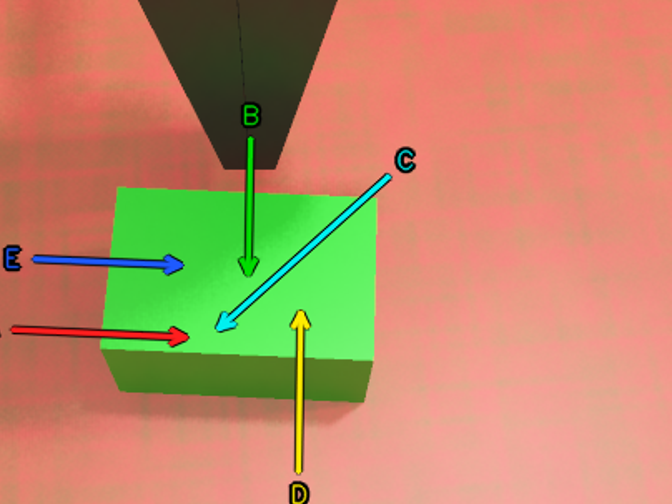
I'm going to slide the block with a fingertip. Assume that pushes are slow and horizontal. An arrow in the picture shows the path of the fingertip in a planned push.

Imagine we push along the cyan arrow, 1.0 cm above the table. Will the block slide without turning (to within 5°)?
No.
